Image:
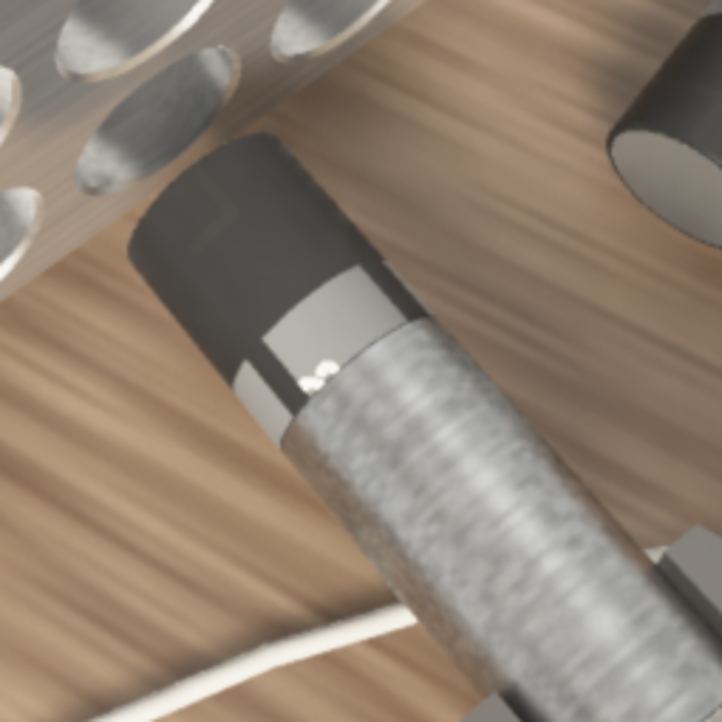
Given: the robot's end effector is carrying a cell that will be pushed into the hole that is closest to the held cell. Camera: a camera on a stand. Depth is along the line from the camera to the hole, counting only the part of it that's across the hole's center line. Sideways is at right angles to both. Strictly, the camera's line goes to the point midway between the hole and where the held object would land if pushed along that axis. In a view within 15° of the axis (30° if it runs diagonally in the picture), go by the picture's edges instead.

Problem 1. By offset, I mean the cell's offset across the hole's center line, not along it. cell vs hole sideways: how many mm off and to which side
1.8 mm, left
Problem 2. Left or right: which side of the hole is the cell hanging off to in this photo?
left
